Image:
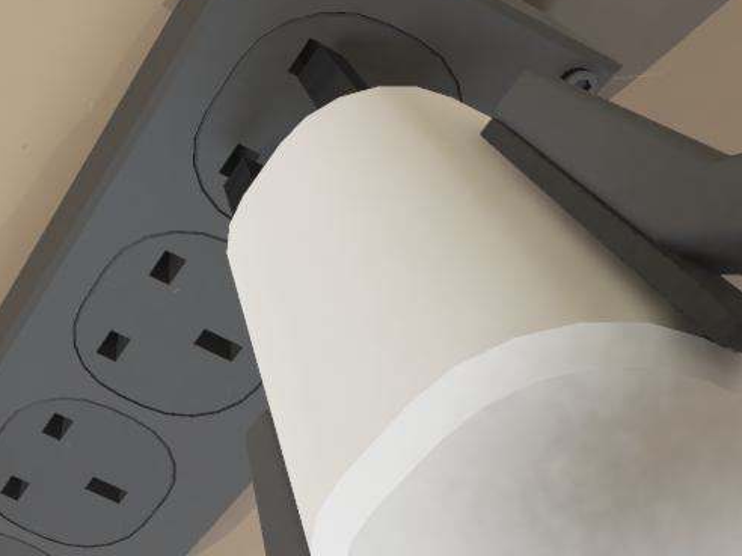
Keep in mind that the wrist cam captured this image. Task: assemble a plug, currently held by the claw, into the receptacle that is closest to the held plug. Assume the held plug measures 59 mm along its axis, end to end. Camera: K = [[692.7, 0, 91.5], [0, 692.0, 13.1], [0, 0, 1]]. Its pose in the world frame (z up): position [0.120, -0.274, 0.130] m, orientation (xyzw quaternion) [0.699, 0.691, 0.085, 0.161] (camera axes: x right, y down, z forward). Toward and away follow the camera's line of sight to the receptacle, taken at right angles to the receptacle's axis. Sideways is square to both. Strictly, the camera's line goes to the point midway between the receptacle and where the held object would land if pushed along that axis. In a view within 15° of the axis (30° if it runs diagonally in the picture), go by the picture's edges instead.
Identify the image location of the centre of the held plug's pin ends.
[329, 145]
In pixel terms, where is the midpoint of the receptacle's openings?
[323, 139]
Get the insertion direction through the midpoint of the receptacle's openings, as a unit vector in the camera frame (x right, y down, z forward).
[0.10, -0.34, 0.93]
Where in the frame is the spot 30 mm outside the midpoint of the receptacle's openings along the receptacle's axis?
[373, 260]
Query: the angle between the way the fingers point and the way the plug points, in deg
3 degrees
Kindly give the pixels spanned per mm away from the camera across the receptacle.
5.3
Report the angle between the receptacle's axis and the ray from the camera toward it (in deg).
32 degrees
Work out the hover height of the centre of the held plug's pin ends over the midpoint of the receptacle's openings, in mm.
3.9 mm
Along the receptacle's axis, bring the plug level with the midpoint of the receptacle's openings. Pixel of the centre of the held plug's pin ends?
[324, 132]
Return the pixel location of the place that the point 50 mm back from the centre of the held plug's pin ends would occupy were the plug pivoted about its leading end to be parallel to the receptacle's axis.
[445, 423]
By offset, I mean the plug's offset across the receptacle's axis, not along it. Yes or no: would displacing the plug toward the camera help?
No
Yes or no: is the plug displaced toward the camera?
Yes
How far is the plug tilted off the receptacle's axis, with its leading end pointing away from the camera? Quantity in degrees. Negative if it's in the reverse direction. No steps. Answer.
-3
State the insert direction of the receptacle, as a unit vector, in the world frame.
[0.00, 0.00, -1.00]
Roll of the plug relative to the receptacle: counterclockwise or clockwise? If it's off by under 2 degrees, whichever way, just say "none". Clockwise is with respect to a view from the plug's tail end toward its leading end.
none
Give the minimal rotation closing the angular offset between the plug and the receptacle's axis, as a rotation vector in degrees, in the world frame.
[6, -1, 0]
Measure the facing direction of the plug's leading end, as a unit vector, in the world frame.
[-0.02, -0.11, -0.99]
